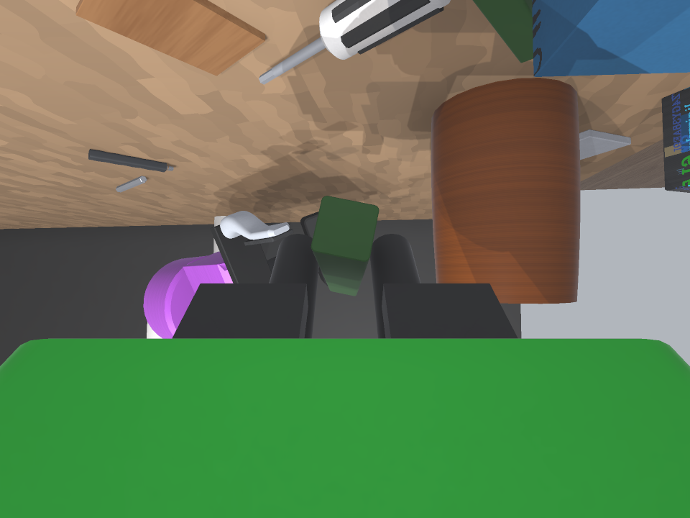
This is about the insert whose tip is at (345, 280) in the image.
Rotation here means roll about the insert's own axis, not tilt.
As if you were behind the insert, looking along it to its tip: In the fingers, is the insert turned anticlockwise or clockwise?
Clockwise

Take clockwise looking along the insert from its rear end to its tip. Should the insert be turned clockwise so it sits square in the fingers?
No

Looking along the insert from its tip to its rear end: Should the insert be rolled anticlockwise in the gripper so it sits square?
No

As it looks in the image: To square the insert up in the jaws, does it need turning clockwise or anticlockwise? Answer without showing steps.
Anticlockwise
